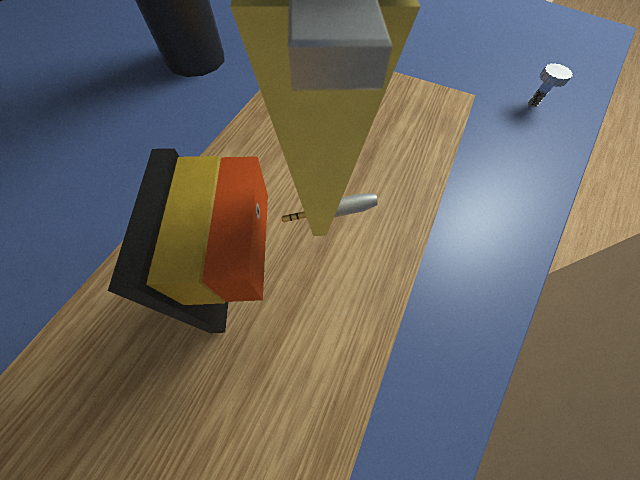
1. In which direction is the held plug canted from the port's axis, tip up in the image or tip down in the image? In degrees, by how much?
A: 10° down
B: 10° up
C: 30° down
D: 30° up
A
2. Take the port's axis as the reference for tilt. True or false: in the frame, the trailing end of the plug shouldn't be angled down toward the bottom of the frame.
False
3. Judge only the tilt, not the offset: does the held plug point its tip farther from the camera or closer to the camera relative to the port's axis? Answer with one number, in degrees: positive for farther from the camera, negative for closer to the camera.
+4
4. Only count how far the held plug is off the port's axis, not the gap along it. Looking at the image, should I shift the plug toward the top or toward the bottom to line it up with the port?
Shift it toward the top of the image.
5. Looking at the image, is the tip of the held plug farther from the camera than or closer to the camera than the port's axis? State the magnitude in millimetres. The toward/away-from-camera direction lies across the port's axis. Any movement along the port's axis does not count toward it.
Unclear from this view: probably between 0.0 mm and 11.0 mm farther. A closer look or another angle would help.
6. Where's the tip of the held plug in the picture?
(282, 219)
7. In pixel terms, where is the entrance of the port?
(257, 211)
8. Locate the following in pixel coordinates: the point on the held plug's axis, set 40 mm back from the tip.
(358, 203)
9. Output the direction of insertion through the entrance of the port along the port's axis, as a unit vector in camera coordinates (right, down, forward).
[-1.00, 0.04, -0.04]
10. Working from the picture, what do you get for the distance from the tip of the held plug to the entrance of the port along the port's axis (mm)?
11.8 mm
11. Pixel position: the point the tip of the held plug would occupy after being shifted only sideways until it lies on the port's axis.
(281, 210)
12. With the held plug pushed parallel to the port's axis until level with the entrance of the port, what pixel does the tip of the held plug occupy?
(259, 220)
